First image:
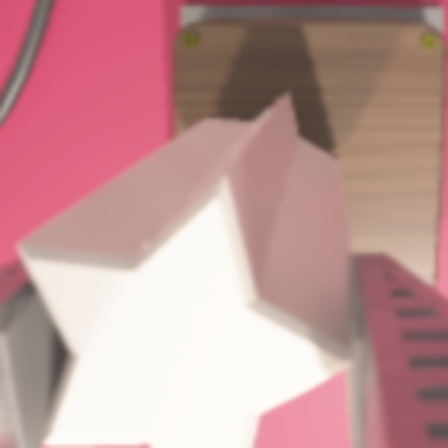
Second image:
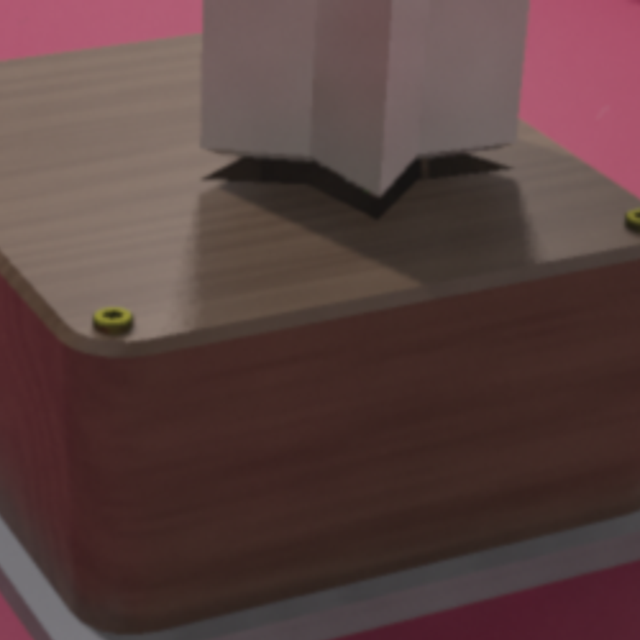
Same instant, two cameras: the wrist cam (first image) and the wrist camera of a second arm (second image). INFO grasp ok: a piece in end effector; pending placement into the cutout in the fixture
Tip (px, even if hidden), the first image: x=266, y=159
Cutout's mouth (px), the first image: x=267, y=157
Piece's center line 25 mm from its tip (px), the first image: x=259, y=174
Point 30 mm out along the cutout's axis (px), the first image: x=259, y=181
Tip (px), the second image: x=351, y=132
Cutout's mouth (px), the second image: x=351, y=154
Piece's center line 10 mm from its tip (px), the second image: x=355, y=55
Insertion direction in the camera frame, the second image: [-0.03, 0.84, 0.54]
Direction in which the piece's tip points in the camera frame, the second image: [-0.06, 0.81, 0.58]
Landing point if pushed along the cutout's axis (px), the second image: x=350, y=154
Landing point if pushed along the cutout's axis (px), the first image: x=267, y=157
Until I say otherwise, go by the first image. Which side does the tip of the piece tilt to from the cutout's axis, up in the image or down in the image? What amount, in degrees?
3 deg down
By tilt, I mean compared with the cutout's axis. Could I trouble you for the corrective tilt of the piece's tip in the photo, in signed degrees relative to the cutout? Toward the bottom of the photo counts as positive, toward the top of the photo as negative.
-3°
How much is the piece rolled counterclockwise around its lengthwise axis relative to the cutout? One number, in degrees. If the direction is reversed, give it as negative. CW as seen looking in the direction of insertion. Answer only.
0
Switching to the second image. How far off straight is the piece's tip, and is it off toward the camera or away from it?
3°, away from the camera
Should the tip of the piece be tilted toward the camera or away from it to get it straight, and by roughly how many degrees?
Toward the camera, 3°
